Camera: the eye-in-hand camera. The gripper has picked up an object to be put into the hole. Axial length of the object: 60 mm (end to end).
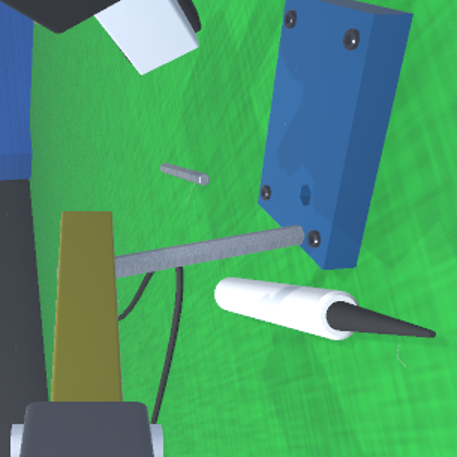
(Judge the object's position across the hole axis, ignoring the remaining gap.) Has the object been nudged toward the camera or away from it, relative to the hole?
Toward it
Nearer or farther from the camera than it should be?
nearer
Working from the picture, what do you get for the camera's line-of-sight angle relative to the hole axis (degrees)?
63°
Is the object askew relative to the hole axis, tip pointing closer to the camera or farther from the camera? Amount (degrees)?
farther, 10°
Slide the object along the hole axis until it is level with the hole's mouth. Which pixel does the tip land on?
x=314, y=233
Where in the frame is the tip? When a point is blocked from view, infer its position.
x=299, y=234
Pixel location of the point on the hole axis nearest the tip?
x=290, y=195
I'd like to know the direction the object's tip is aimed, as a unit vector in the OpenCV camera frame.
[0.94, -0.16, 0.30]
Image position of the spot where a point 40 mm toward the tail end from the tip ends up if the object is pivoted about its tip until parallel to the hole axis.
x=135, y=245
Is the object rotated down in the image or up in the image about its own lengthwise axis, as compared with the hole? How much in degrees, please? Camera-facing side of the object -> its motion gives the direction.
Unclear from this view: somewhere between 2° up and 32° down. A closer look or another angle would help.
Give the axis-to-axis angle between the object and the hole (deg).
11°
